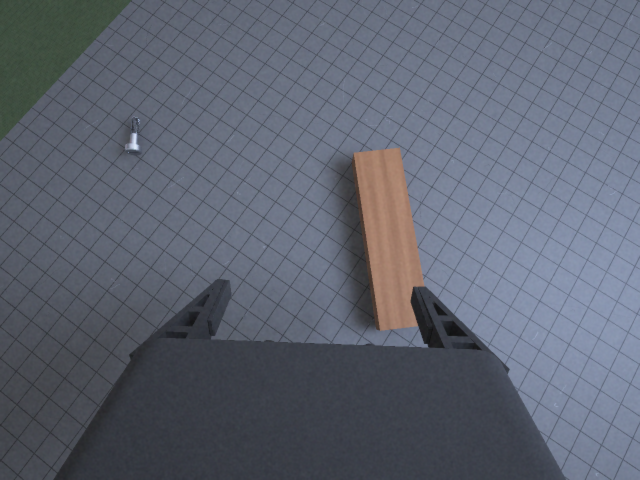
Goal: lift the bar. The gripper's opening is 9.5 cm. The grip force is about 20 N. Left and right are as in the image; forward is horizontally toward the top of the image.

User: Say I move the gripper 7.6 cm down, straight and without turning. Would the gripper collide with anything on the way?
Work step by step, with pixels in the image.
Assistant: Path of the gripper's tip: [321, 290] to [320, 295]
Height above the table: 6.4 cm to -1.1 cm
After 4.6 cm, a finger hits the bar at [401, 303].
Answer: Yes.

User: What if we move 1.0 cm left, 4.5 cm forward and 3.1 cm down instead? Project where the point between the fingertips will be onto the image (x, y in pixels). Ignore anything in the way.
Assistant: [305, 221]

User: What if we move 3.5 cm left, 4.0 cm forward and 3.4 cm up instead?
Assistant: [244, 196]

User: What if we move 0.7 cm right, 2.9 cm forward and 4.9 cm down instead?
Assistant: [330, 252]

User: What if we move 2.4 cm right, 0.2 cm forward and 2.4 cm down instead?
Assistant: [360, 288]
